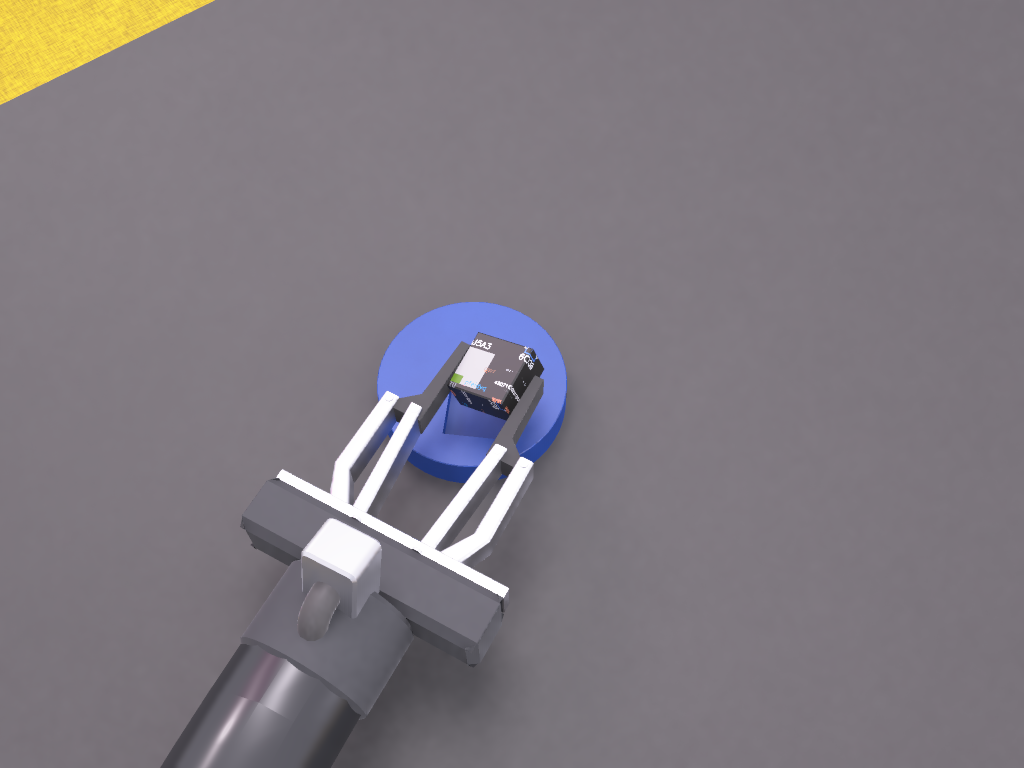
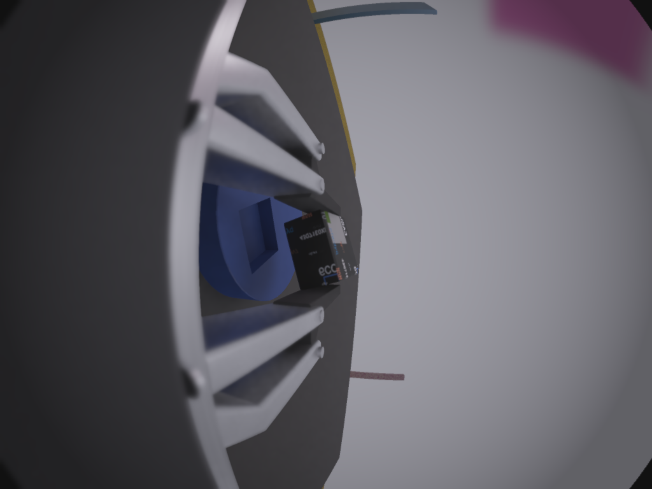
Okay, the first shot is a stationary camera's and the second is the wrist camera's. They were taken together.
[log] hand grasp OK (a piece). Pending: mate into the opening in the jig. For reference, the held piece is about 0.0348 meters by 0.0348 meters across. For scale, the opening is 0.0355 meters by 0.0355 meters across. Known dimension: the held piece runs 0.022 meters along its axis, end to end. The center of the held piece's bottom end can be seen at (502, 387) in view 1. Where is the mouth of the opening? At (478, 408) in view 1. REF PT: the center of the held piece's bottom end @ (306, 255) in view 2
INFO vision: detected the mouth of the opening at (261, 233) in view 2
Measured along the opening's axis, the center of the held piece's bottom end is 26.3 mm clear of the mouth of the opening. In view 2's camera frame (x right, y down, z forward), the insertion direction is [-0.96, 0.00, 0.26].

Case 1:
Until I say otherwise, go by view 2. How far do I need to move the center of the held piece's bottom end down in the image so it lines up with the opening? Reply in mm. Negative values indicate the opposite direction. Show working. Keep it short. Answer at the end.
Leading end at (306, 255), opening at (261, 233)
Gap along the axis ≈ 26.3 mm
Pushed straight in, it lands at (265, 255)
Its miss has a component of 22.0 px down in the image
Scale that way ≈ 1.7 px/mm
Offset = 22.0 / 1.7 = 12.9 mm
So: -12.9
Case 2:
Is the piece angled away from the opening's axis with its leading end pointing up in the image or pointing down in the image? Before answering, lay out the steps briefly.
Leading end at (306, 255)
20 mm back along its center line: (339, 245)
If it were straight, that would be at (341, 256)
The difference has a component of 10.5 px up in the image
At about 1.88 px/mm, that's 10.5 / 1.88 = 5.6 mm
Its tail end leans asin(5.6 / 20) = 16° that way, so its leading end points down in the image
So: Down
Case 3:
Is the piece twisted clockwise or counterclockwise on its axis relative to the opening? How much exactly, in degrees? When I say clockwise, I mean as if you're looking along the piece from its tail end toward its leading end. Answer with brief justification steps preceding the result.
Across its leading end, its midline runs from (299, 227) to (314, 284)
Matched to the opening, that would run from (294, 228) to (318, 280)
So it's rolled about 22° clockwise
So: Clockwise, 22°
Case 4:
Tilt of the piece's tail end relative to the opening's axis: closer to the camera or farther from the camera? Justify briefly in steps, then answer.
If it were straight, the piece would be seen about 70° from end-on
It's seen about 64° from end-on
Its tail end leans 70 - 64 = 6° closer to the camera, so its leading end points farther from the camera
So: Closer
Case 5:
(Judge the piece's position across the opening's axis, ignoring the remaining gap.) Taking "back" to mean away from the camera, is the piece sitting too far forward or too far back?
too far back
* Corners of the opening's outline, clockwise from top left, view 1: (451, 378), (514, 384), (506, 440), (442, 433)
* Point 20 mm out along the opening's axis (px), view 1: (477, 391)
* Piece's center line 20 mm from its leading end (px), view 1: (490, 368)
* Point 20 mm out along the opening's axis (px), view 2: (292, 232)
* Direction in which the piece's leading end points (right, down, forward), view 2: [-0.89, 0.28, 0.36]
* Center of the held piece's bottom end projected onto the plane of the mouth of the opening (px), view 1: (503, 410)
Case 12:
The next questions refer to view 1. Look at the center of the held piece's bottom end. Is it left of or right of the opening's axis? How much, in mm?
Right, 13.7 mm
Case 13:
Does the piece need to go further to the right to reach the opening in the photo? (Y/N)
N
